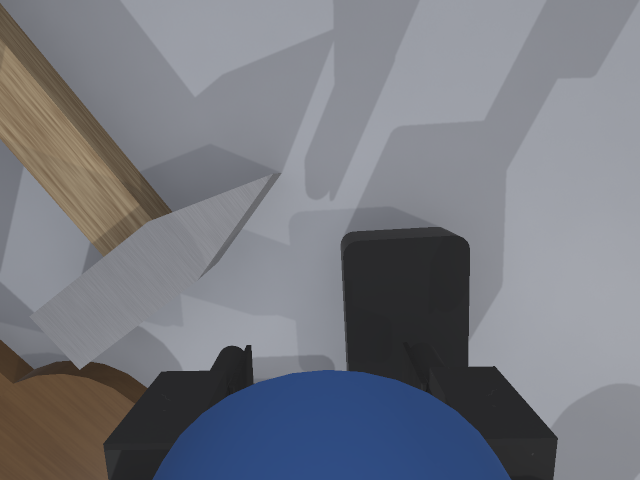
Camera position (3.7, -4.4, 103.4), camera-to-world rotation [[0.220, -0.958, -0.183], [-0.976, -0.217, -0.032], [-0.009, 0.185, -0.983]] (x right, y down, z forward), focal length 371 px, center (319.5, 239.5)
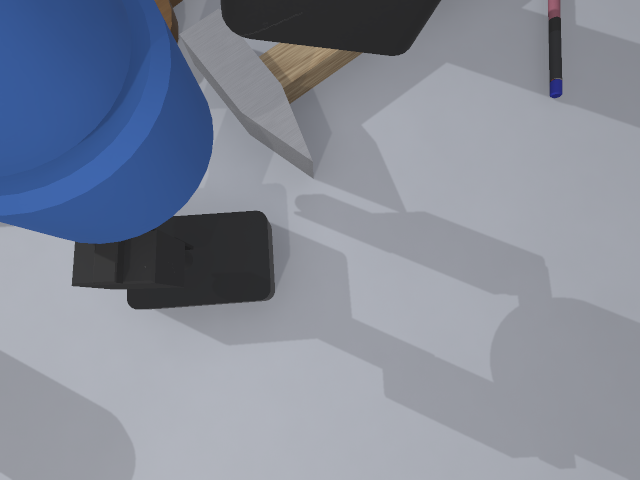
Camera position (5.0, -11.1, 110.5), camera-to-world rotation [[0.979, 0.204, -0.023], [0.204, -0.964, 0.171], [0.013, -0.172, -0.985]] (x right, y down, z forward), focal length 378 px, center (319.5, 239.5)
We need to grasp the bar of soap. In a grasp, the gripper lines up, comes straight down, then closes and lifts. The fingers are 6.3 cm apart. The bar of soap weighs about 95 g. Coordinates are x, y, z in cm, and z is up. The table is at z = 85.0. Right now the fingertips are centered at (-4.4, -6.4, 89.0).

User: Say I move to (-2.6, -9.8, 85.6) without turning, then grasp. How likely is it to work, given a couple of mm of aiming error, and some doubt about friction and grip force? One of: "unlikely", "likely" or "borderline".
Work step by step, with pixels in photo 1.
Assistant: Open fingertips: (337, 317) and (462, 315)
Their height above the table: 0.6 cm
Way in: clear.
The fingers overlap it by 1.9 cm from their tips.
Width at the pads: 5.5 cm
Once gripped, the pads press on it head-on.
Weight: about 95 g
Center of mass: (401, 319), 0.1 cm horizontally from the middle of where it's gripped
The pads can hold that.
Answer: likely

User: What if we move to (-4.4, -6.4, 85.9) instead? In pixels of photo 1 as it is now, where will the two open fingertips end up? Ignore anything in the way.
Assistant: (264, 336) and (388, 334)

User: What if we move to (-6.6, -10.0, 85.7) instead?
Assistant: (322, 387) and (443, 386)

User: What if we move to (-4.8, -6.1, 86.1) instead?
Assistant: (256, 345) and (381, 343)

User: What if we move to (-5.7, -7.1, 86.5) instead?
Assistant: (271, 369) and (398, 367)

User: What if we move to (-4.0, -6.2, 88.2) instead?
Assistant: (252, 351) and (394, 349)

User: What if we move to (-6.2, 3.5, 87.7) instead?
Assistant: (38, 345) and (174, 343)
